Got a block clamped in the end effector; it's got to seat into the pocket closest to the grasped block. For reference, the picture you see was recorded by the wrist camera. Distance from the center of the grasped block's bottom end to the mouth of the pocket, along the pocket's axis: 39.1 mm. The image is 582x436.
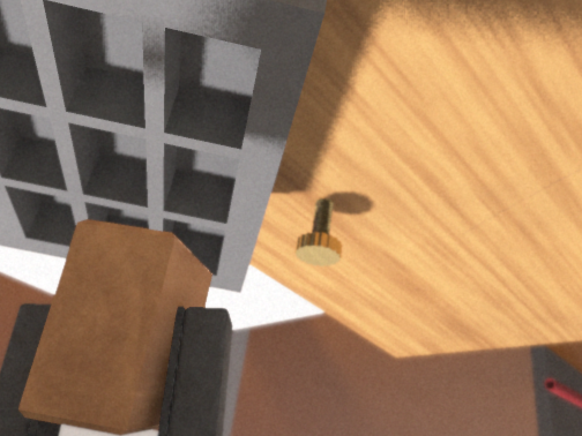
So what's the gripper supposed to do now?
Swing the block's tail end 14° closer to the camera, pivoting on its leading end. Roll it 11° clockwise, as seen from its tail end. Move the block 1.6 mm right and 1.9 mm closer to the camera. Then slide it straight in.

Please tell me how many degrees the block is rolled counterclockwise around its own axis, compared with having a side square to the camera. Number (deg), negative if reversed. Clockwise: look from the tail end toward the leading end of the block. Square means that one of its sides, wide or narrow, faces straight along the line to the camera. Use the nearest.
18

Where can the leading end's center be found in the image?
(154, 247)

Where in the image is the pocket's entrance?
(207, 95)

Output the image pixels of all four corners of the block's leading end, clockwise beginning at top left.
(86, 219), (172, 232), (208, 269), (141, 258)

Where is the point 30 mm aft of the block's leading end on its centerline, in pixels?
(112, 409)

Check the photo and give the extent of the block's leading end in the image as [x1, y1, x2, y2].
[86, 219, 208, 269]

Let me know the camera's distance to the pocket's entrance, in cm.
14.6 cm

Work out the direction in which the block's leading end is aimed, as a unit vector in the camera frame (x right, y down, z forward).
[0.17, -0.91, 0.37]

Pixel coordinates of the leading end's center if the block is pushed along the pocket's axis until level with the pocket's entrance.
(199, 98)

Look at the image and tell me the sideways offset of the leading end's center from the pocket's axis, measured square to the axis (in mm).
2.5 mm
